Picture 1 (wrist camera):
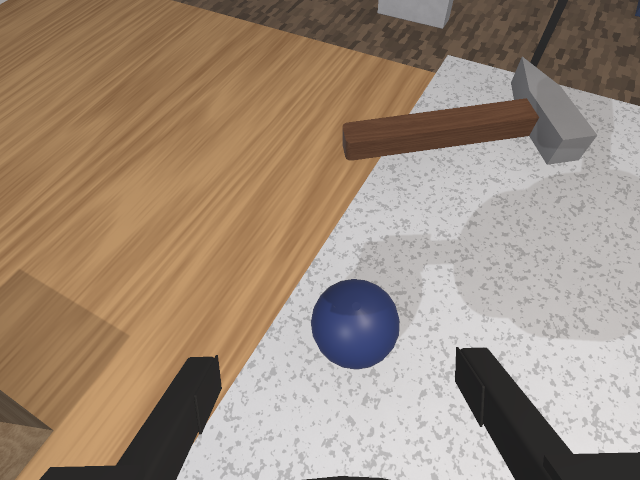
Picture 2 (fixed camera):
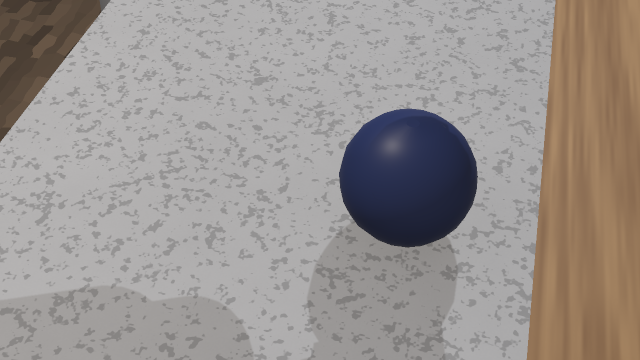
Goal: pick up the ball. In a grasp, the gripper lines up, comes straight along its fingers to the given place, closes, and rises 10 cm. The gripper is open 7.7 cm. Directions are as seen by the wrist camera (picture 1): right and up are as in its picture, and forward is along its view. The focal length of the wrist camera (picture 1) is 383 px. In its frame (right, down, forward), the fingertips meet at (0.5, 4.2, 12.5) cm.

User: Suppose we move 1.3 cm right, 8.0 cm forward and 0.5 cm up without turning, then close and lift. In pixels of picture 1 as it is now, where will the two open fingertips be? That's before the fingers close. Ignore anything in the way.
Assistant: (283, 311) and (426, 306)

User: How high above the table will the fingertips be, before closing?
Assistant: 3.5 cm

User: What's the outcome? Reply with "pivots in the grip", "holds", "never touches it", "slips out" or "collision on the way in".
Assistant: holds

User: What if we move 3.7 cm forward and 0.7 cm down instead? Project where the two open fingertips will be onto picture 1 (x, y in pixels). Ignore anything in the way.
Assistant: (242, 357) and (424, 351)

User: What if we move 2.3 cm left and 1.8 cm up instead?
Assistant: (151, 318) and (385, 310)

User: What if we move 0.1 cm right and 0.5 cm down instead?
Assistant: (222, 386) and (457, 379)

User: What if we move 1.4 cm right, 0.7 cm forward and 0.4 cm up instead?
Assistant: (266, 354) and (490, 347)
